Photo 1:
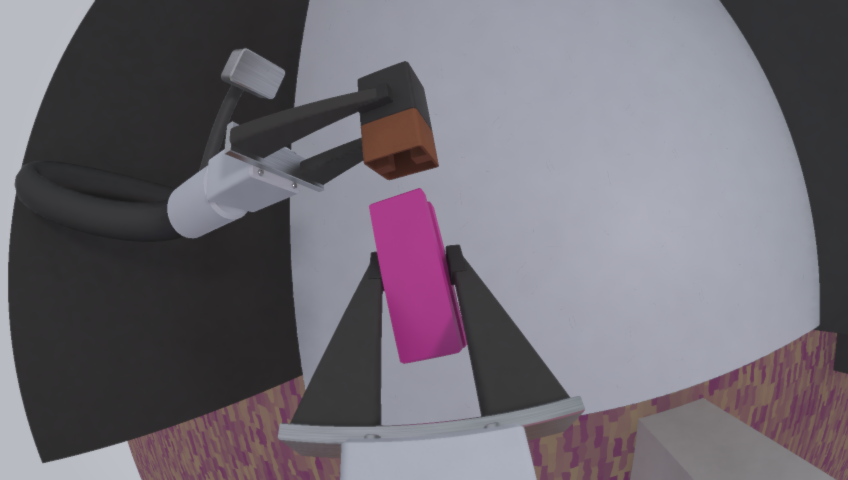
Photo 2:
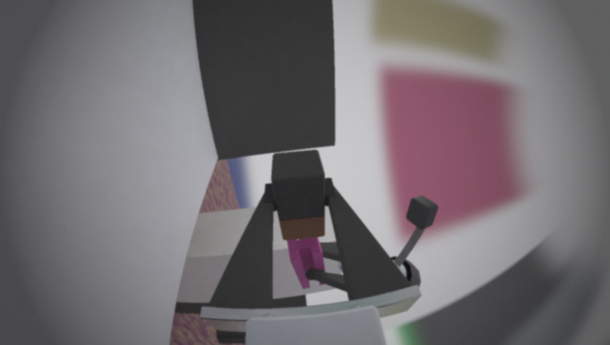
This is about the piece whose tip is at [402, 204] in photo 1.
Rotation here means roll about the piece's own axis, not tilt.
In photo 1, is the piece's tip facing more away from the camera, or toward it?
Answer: away
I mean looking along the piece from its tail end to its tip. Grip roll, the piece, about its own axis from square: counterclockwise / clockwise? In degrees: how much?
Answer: counterclockwise, 15 degrees
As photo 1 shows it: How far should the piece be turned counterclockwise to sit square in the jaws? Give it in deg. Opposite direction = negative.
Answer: -15
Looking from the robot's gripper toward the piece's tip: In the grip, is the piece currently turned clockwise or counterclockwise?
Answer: counterclockwise
